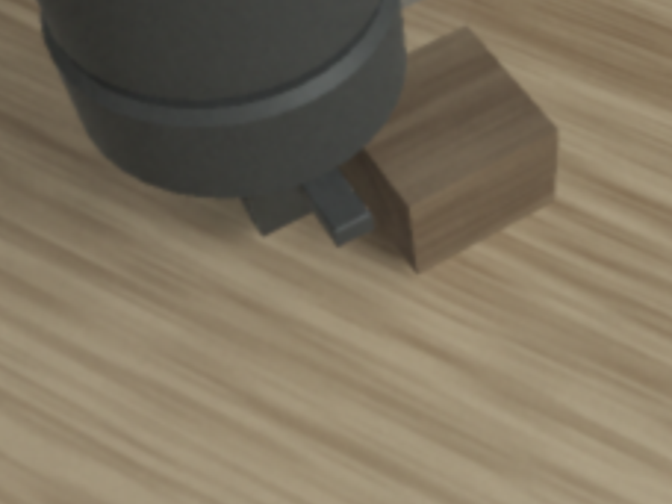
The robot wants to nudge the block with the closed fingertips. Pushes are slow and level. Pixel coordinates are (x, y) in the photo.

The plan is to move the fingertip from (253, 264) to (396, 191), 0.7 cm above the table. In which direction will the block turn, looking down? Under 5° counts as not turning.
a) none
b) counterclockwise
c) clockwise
a
